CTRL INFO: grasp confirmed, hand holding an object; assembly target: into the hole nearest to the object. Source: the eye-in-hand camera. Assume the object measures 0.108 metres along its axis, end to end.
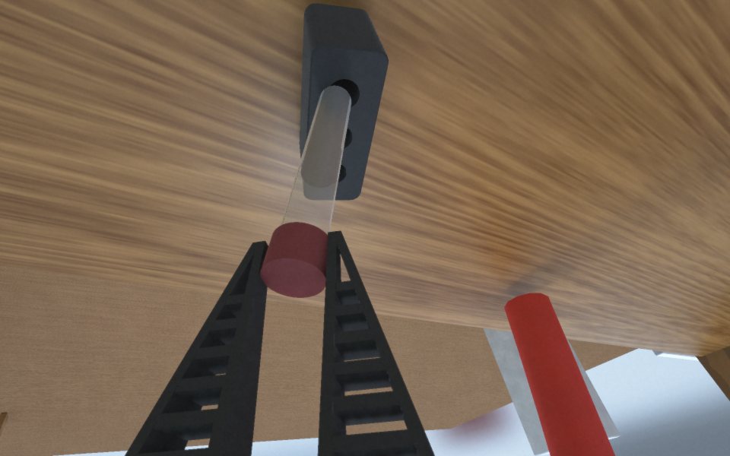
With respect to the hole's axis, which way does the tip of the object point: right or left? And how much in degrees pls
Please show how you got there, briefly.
Tip at [335, 100]
50 mm back along its center line: [321, 159]
If it were straight, that would be at [350, 166]
The difference has a component of 25.9 px left
At about 2.52 px/mm, that's 25.9 / 2.52 = 10.3 mm
Its rear end leans asin(10.3 / 50) = 12° that way, so its tip points right
Answer: right, 12°
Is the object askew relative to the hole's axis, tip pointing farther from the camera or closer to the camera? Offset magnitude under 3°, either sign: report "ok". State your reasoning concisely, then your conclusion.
Tip at [335, 100]
50 mm back along its center line: [321, 159]
If it were straight, that would be at [350, 166]
The difference has a component of 10.7 px closer to the camera
At about 1.98 px/mm, that's 10.7 / 1.98 = 5.4 mm
Its rear end leans asin(5.4 / 50) = 6° that way, so its tip points farther from the camera
Answer: farther
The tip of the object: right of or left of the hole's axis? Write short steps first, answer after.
Tip at [335, 100], hole at [343, 94]
Gap along the axis ≈ 1.7 mm
Pushed straight in, it lands at [335, 98]
Its miss has a component of 8.8 px left
Scale that way ≈ 2.04 px/mm
Offset = 8.8 / 2.04 = 4.3 mm
Answer: left
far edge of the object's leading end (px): [338, 113]
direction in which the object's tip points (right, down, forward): [0.05, -0.71, 0.70]
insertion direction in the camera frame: [-0.17, -0.76, 0.63]
